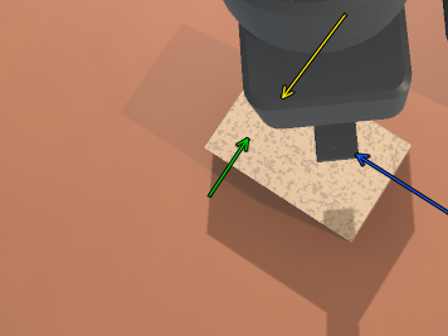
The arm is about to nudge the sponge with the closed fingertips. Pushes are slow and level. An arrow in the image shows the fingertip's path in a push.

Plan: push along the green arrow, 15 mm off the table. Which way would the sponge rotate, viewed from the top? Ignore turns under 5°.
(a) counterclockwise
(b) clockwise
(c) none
b

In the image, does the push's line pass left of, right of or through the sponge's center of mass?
Left of it

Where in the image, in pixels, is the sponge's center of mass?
[309, 149]

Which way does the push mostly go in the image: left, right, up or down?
up

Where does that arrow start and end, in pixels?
From [209, 195] to [247, 139]
